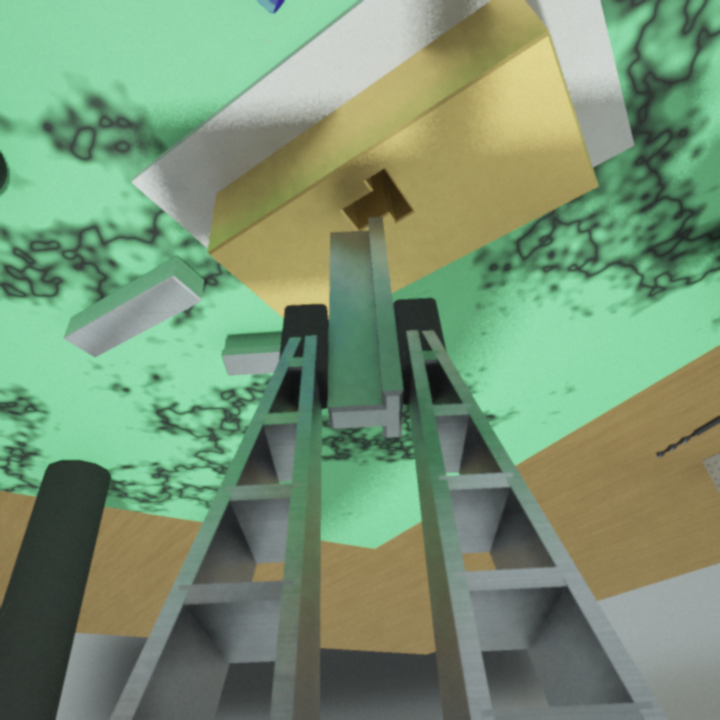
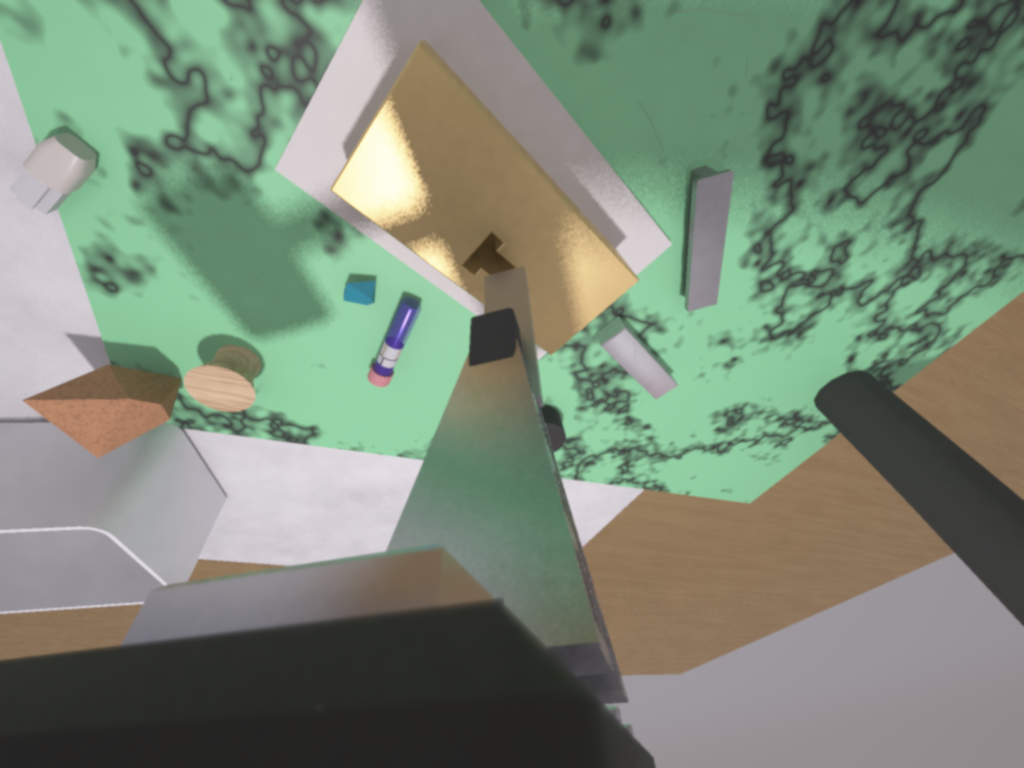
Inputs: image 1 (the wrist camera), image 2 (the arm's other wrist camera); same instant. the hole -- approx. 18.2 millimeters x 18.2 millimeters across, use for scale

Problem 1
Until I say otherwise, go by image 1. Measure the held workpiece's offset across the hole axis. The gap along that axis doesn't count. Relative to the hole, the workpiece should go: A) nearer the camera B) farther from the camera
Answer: A
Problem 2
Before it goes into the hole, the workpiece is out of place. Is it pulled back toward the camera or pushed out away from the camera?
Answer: Pushed out
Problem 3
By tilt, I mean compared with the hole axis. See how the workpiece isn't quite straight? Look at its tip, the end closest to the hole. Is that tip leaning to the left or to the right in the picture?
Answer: Right
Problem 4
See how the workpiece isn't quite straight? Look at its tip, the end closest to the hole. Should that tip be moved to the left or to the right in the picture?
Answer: Left
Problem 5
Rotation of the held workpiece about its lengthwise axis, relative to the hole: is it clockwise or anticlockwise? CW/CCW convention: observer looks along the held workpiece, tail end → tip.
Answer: clockwise
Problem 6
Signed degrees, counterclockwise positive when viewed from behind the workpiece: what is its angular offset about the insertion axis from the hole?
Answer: -31
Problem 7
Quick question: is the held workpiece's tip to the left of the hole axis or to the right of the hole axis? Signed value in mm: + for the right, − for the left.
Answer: -7.0
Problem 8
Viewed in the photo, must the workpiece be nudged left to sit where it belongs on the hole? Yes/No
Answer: No
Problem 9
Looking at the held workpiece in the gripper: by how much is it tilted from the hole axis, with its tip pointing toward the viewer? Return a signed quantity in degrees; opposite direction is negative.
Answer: -5
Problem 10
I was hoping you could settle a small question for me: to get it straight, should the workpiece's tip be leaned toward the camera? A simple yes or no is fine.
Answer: Yes
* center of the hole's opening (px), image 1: (374, 206)
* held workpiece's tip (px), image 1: (356, 239)
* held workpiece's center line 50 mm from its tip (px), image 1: (362, 354)
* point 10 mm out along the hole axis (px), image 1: (377, 225)
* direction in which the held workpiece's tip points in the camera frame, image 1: [-0.03, -0.72, 0.70]
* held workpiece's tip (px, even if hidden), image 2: (509, 287)
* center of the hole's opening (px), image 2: (493, 263)
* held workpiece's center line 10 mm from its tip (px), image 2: (510, 301)
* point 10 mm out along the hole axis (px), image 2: (495, 274)
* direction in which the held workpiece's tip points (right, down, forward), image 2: [-0.03, -0.72, 0.70]
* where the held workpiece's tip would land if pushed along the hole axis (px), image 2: (506, 275)
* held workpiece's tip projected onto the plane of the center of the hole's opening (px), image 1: (354, 218)
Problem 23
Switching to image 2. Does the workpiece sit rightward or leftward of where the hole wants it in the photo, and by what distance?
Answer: Rightward, 4.5 mm
